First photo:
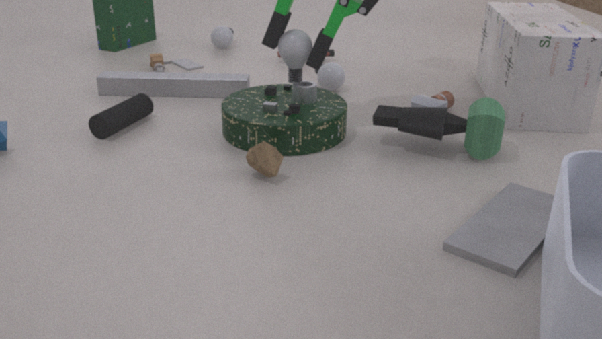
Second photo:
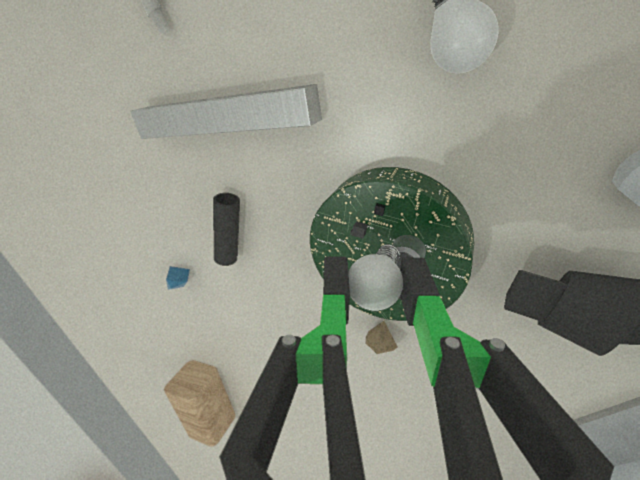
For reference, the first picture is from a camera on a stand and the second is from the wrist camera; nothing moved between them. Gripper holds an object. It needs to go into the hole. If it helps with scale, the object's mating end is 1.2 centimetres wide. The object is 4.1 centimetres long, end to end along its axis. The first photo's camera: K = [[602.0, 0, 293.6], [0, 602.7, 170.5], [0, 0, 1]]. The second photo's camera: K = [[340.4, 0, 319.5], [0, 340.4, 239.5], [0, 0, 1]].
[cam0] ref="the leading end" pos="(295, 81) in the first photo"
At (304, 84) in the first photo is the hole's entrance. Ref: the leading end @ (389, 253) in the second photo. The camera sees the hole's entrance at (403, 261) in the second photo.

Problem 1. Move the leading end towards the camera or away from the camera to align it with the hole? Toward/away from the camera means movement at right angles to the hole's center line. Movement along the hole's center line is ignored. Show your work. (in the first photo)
The first photo: leading end at (295, 81), hole at (304, 84)
The second photo: leading end at (389, 253), hole at (403, 261)
Let g be the gap along the axis, d the offset away from the first photo's camera, and s the offset to the right in the first photo
s ≈ -7.5 mm
In the first photo it looks 1.7 mm out along the axis: 0.95 g + 0.3 d = 1.7
In the second photo it looks -1.4 mm out along the axis: 0.58 g - 0.77 d - 0.28 s = -1.4
Solving: g = 0.3 mm, d = 4.8 mm
So: Towards
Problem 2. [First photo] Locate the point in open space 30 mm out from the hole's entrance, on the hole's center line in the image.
(305, 45)
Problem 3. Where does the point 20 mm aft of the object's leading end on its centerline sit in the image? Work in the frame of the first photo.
(295, 56)
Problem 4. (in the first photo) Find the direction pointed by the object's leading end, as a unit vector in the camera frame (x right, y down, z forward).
[0.00, 0.91, 0.41]
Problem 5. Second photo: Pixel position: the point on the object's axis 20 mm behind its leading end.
(378, 273)
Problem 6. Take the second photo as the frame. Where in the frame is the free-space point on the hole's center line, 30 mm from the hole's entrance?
(390, 296)
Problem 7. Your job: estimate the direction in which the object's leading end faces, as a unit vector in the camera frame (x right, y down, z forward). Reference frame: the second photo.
[0.42, -0.47, 0.78]
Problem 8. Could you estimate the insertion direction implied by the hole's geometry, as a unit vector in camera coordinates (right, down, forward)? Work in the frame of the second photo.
[0.40, -0.49, 0.78]
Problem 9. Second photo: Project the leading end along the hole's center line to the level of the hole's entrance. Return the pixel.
(389, 253)
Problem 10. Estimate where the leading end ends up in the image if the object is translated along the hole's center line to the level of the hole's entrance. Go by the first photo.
(295, 82)
